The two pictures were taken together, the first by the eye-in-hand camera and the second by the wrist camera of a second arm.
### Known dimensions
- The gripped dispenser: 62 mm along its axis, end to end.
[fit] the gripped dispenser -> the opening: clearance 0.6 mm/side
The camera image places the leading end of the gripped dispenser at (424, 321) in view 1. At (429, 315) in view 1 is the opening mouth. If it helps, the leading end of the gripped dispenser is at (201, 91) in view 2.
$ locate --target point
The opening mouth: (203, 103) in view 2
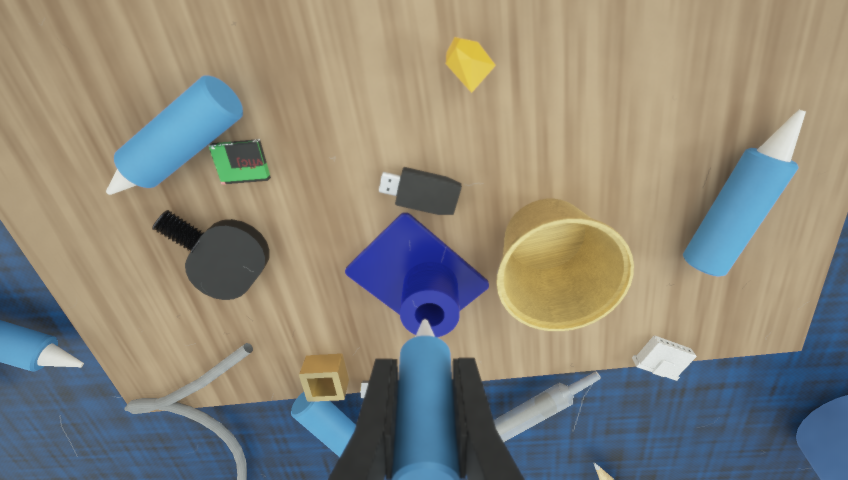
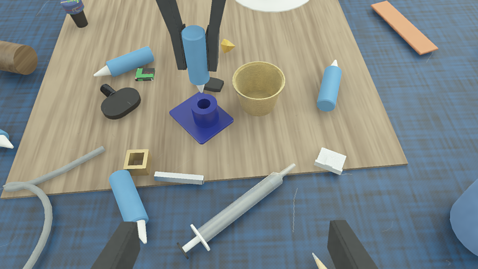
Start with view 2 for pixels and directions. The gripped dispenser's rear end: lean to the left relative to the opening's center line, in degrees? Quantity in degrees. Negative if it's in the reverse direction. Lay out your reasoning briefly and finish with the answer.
Tip at (201, 91)
50 mm back along its center line: (195, 45)
If it were straight, that would be at (192, 45)
The difference has a component of 2.0 px to the right
At about 1.37 px/mm, that's 2.0 / 1.37 = 1.5 mm
Its rear end leans asin(1.5 / 50) = 2° that way, so its tip points to the left
So: -2
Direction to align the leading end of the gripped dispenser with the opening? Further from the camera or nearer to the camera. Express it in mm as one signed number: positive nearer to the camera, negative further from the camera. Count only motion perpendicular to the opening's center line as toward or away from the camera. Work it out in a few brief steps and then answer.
View 2: tip at (201, 91), opening at (203, 103)
View 1: tip at (424, 321), opening at (429, 315)
Let g be the gap along the axis, d the offset away from view 2's camera, and s the offset to the right in view 2
s ≈ -0.2 mm
In view 2 it looks 10.3 mm out along the axis: 0.66 g + 0.76 d = 10.3
In view 1 it looks 2.5 mm out along the axis: 0.62 g - 0.75 d - 0.23 s = 2.5
Solving: g = 9.9 mm, d = 4.9 mm
So: 4.9
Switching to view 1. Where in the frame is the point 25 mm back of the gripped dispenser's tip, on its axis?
(425, 372)
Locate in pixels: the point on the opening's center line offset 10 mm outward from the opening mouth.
(429, 332)
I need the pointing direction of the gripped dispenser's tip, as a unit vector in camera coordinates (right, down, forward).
[-0.01, -0.49, 0.87]
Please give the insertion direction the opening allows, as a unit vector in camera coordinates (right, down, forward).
[0.02, -0.49, 0.87]
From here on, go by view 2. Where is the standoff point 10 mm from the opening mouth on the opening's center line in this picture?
(202, 96)
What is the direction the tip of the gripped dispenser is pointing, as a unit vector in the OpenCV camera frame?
[0.01, 0.57, 0.82]
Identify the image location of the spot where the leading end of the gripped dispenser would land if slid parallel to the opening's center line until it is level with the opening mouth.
(202, 99)
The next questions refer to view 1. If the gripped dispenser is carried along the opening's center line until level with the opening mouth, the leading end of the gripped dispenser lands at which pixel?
(425, 305)
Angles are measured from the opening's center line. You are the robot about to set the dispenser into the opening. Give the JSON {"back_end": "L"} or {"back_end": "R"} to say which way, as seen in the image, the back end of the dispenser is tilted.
{"back_end": "R"}
